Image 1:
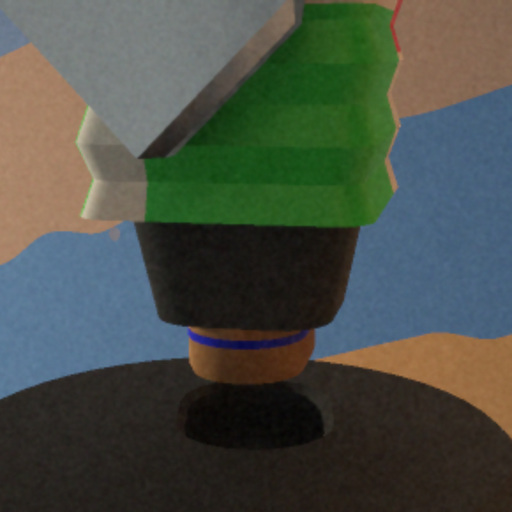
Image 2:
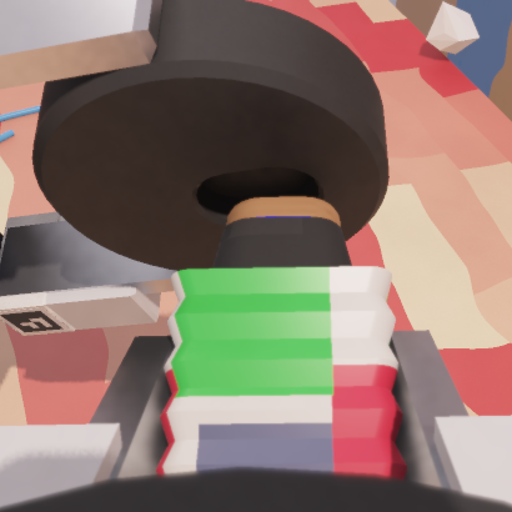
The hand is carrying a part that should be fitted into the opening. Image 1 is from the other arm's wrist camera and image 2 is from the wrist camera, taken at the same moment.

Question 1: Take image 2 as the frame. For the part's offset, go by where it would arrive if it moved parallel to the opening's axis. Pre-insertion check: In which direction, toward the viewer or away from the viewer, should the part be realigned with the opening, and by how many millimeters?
Away from the viewer, 1.5 mm
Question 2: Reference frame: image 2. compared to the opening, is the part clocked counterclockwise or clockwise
clockwise
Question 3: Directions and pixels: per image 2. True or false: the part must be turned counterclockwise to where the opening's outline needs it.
True
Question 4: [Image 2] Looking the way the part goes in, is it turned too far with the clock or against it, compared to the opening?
With it
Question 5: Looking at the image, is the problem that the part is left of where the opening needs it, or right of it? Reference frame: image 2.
It's right of it.
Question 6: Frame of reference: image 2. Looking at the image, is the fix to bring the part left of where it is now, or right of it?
The fix is to bring it left.
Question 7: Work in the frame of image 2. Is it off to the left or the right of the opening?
right
